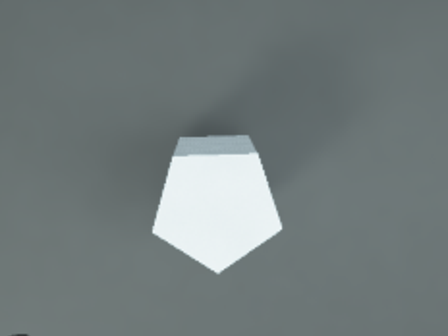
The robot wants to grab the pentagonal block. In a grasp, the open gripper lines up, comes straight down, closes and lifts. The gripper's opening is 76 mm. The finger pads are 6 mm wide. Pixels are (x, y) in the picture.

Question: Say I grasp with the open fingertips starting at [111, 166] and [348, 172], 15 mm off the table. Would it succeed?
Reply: Yes.
